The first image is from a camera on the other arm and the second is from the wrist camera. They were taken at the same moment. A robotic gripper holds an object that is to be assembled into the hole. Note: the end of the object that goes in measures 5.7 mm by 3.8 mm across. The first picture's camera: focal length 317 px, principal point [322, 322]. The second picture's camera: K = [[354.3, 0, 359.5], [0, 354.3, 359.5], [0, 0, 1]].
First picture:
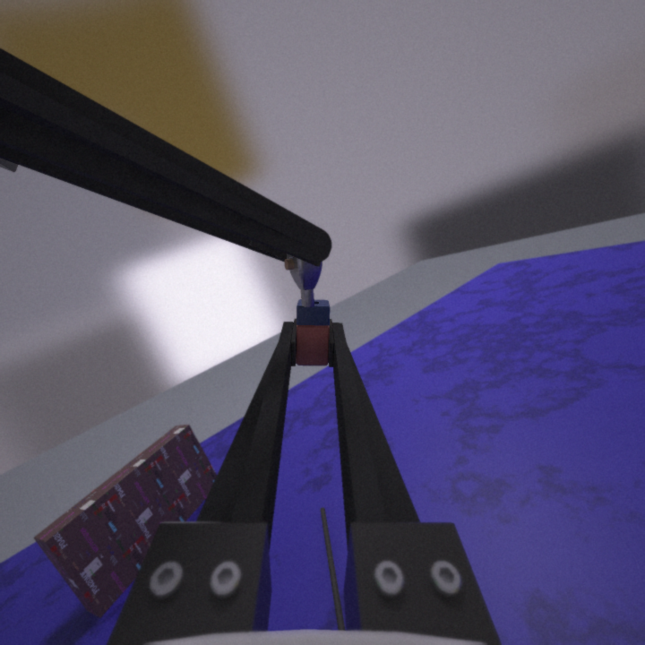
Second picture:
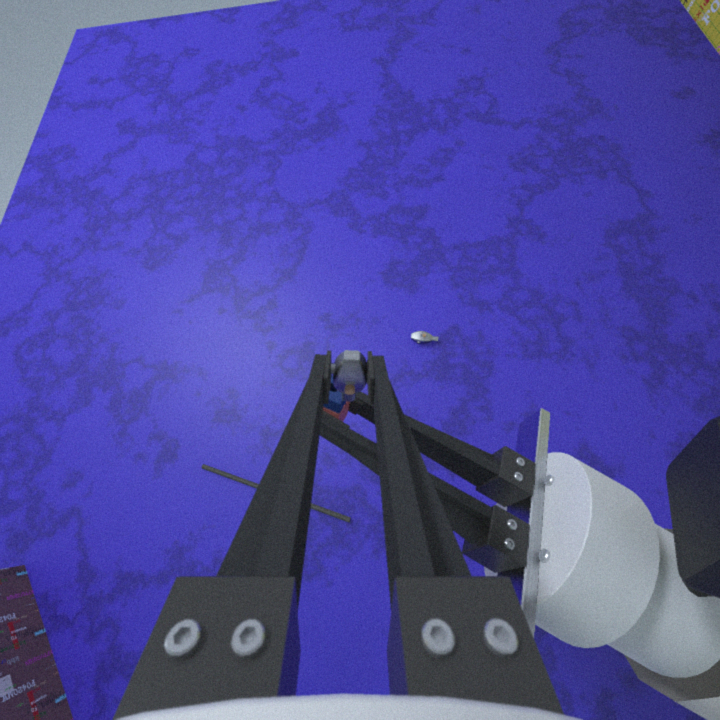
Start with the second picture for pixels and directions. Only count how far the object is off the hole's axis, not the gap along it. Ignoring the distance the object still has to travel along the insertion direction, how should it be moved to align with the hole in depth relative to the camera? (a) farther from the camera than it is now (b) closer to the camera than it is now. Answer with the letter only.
a
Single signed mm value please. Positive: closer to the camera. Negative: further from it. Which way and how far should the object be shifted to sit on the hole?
-4.7
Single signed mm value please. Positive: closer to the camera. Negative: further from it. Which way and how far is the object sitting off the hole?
4.7
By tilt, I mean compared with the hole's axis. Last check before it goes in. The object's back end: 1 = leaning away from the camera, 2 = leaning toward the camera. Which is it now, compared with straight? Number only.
2
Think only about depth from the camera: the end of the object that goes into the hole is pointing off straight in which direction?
Away from the camera
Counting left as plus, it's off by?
-7.4 mm
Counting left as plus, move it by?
7.4 mm
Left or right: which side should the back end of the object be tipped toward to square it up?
Right
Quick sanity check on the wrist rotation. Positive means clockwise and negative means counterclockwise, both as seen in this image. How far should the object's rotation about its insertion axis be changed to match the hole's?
25°
